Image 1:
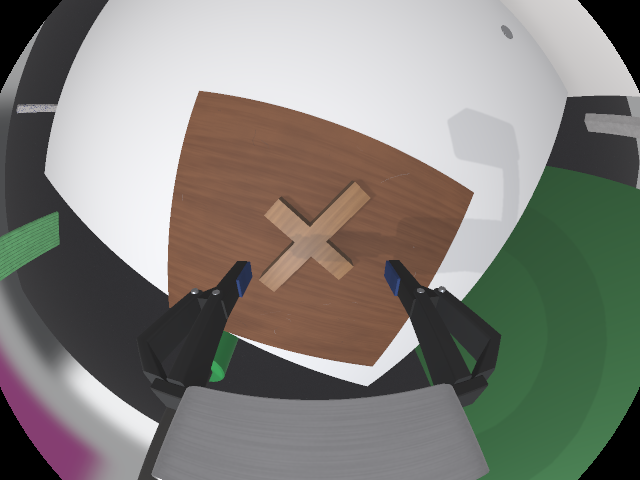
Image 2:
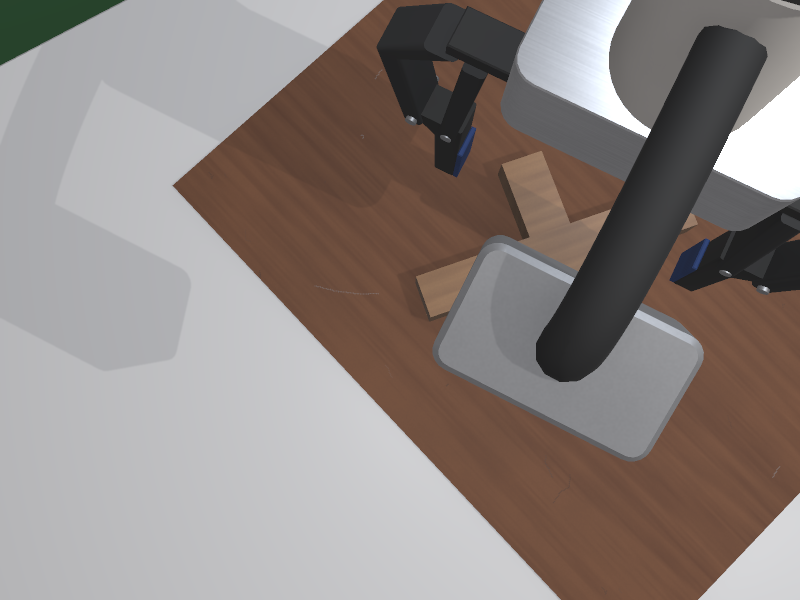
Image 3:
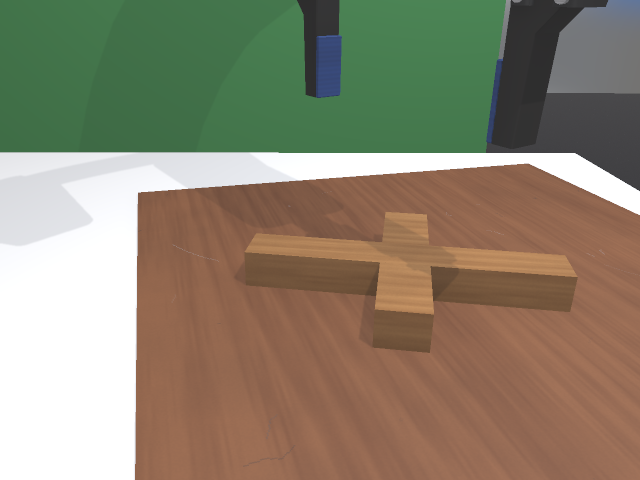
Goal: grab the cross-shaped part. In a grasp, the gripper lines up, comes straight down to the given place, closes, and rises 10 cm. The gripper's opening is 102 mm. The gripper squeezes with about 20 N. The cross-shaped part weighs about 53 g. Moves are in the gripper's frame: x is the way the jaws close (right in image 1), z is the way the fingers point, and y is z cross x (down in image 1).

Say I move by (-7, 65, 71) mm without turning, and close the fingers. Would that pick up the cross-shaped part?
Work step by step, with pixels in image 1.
Open fingertips: (269, 289) and (355, 289)
Their height above the table: 9 mm
Way in: clear.
The fingers overlap it by 8 mm from their tips.
They only catch its edge, so the first finger pushes it aside.
Answer: No
